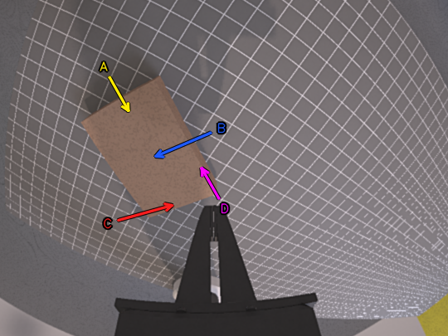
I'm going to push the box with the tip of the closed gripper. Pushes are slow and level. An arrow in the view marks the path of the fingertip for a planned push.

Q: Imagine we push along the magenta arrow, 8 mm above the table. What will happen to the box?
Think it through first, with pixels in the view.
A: The push goes from (218, 198) to (201, 168).
In the view, it goes mostly up.
The center of mass is at (151, 154).
The push's line passes right of the center of mass.
Pushing up, right of the center of mass, turns it counterclockwise.
Answer: It slides, and turns counterclockwise by about 10° (seen from above).
